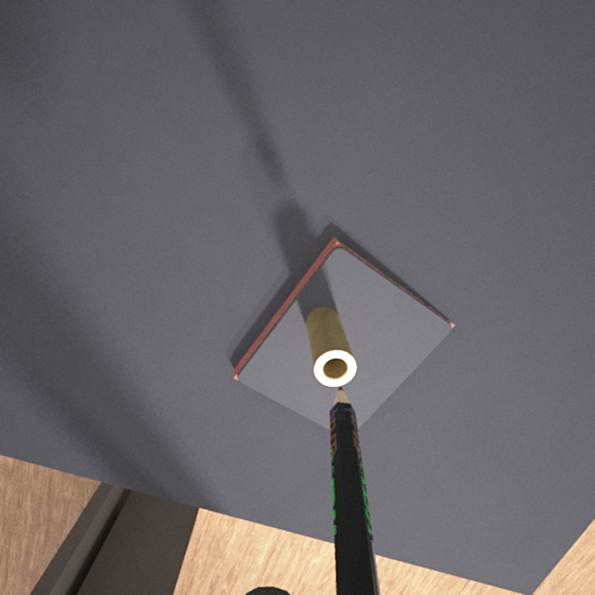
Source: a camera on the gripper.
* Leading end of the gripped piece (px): (340, 387)
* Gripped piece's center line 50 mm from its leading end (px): (348, 481)
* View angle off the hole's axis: 35°
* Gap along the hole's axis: 14 mm
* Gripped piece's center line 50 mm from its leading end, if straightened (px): (367, 487)
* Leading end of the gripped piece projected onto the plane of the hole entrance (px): (335, 368)
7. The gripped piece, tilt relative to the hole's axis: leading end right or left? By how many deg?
Right, 6°
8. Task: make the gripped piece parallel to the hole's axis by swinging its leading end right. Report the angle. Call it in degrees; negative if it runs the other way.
-6
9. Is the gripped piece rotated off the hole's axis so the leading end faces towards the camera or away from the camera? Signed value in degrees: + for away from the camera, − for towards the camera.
5
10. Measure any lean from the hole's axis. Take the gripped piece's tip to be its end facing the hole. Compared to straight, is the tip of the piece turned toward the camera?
No
